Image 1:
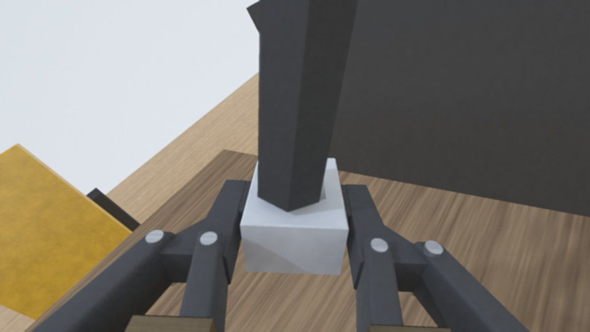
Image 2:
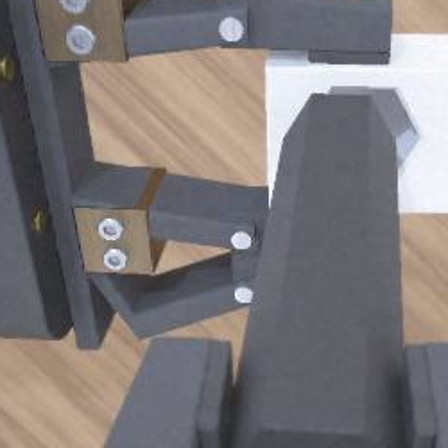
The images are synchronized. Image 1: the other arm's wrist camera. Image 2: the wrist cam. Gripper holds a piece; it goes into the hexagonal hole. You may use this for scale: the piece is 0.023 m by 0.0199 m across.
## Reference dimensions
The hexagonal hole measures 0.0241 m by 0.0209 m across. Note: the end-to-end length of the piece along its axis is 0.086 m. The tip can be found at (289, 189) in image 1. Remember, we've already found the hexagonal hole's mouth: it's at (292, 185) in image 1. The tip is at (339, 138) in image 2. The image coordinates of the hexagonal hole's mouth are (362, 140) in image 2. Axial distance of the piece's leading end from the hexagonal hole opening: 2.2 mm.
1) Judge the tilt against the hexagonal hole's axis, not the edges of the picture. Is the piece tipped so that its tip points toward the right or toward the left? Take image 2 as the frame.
Its tip points toward the right.
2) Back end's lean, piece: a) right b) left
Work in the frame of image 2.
b
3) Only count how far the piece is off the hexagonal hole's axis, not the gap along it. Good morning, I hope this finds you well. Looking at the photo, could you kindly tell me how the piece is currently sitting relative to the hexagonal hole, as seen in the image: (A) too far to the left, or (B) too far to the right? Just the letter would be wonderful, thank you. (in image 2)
A
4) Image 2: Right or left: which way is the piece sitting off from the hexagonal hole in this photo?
left
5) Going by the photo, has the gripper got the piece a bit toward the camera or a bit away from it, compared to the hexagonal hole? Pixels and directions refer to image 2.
A bit toward the camera, 2 mm.
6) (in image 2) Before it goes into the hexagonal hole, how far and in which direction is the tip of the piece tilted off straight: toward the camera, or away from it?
3.3° toward the camera
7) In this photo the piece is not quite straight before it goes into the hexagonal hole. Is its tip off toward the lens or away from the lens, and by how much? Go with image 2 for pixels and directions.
Toward the lens, 3.3°
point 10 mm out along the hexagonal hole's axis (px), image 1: (293, 161)
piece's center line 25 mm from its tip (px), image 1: (295, 122)
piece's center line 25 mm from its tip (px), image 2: (334, 205)
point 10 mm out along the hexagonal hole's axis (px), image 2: (364, 161)
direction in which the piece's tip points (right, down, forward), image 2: [0.07, -0.62, 0.78]
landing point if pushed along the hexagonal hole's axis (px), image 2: (339, 134)
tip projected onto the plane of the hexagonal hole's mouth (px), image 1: (289, 194)
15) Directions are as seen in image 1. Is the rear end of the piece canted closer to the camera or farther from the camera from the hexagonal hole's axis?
closer
